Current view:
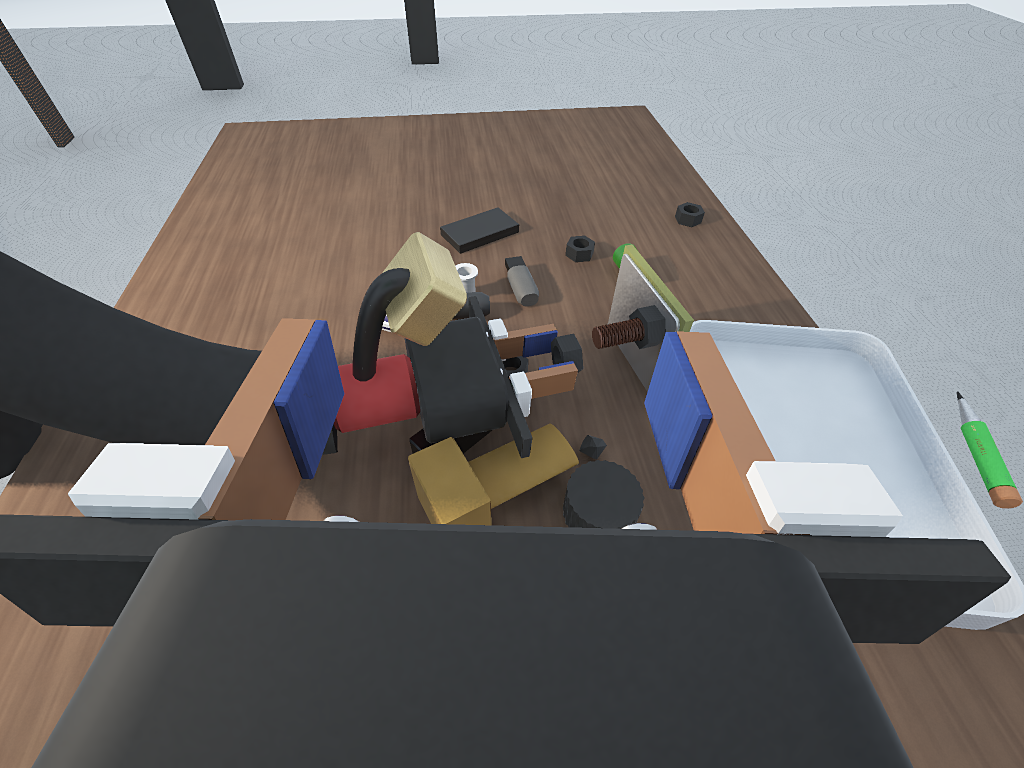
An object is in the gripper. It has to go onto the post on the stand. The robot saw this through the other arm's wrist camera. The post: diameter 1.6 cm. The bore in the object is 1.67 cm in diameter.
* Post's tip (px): (596, 338)
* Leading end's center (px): (575, 353)
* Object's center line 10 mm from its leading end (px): (562, 356)
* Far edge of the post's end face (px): (592, 339)
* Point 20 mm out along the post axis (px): (569, 344)
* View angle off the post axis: 68 degrees
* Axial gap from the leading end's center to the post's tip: 14 mm
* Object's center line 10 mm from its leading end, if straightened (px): (562, 356)
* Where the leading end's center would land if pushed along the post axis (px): (594, 349)
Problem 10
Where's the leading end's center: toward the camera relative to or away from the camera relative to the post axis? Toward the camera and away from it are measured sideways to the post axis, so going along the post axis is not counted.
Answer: Away
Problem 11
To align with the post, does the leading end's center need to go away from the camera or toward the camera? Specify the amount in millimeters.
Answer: 8 mm toward
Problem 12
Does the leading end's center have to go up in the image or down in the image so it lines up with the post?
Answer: Up
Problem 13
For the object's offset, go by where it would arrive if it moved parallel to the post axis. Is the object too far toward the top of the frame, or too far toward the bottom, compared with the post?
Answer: Too far toward the bottom
